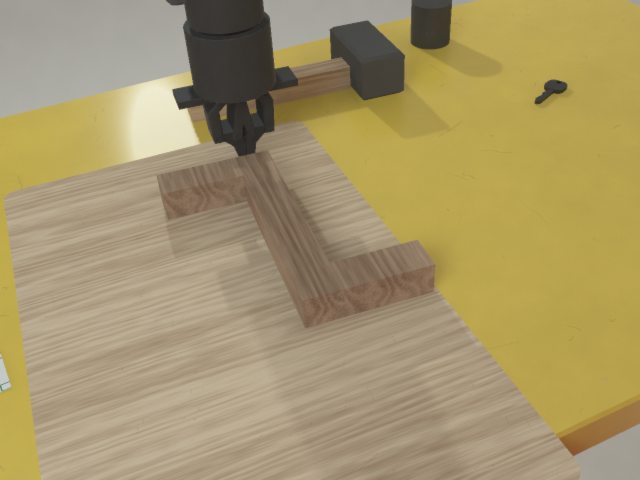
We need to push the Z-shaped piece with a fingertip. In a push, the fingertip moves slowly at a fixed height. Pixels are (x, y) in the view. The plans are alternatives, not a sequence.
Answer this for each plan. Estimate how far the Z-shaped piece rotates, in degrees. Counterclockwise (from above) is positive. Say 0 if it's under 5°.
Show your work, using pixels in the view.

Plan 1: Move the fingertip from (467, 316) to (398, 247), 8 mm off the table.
Center of mass: (284, 229)
Looking along the push, its line passes 59 mm right of the center of mass.
Pushing on the right turns it counterclockwise.
Answer: 12

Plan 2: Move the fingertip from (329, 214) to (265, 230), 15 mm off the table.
Center of mass: (284, 229)
The line of the push goes through the center of mass.
That leaves almost no lever to turn it.
Answer: 0
